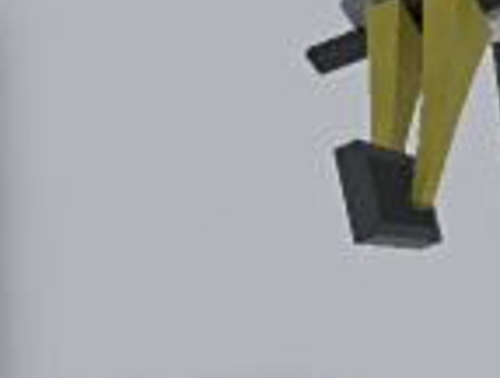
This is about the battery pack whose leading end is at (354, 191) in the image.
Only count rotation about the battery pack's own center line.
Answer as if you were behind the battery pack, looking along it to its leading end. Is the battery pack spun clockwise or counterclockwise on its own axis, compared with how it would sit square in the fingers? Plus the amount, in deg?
Clockwise, 6°

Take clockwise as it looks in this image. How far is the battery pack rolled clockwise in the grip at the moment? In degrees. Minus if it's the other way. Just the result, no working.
-6
